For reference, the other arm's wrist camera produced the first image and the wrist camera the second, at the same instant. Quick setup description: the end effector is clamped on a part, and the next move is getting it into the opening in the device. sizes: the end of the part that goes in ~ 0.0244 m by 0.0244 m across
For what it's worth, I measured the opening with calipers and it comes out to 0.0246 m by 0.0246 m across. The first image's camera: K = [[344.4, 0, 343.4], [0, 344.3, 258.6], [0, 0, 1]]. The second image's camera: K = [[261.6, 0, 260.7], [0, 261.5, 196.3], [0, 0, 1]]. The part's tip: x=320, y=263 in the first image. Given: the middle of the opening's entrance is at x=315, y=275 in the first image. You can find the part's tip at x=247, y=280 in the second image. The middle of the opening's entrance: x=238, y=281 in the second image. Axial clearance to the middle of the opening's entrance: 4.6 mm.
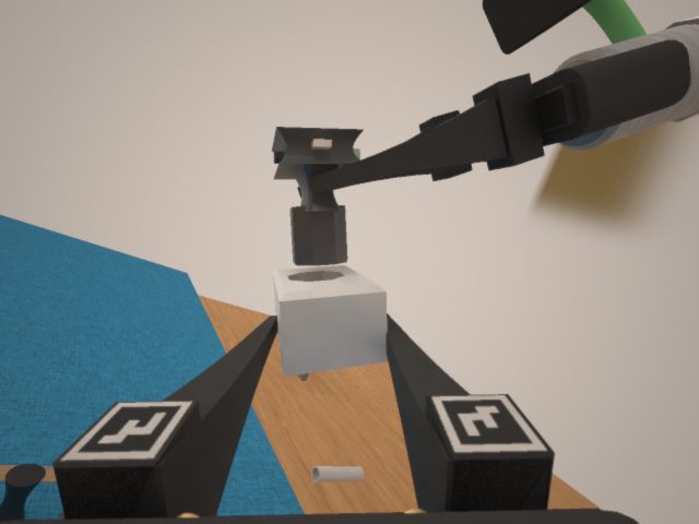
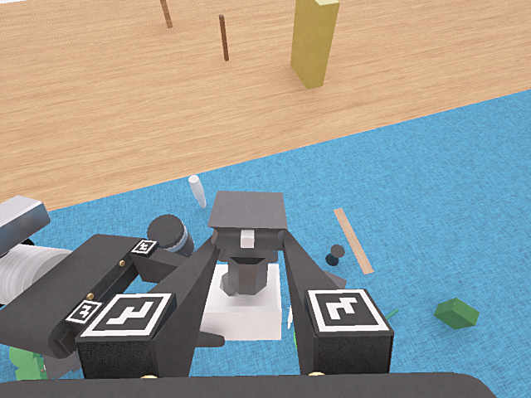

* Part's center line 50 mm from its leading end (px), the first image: x=314, y=155
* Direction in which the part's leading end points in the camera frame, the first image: [0.05, 1.00, 0.08]
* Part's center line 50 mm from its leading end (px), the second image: x=248, y=217
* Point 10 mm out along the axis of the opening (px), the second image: x=237, y=270
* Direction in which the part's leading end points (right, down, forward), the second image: [-0.04, 0.86, 0.50]
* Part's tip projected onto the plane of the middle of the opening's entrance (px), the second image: x=248, y=285
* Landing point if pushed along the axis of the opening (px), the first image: x=320, y=272

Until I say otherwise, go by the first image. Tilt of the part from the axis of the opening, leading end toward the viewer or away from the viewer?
Toward

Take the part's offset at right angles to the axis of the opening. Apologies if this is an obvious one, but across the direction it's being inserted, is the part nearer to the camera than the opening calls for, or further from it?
further

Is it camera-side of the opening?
No.

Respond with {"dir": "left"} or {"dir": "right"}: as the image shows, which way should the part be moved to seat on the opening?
{"dir": "left"}

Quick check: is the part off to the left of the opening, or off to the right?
It's off to the right.
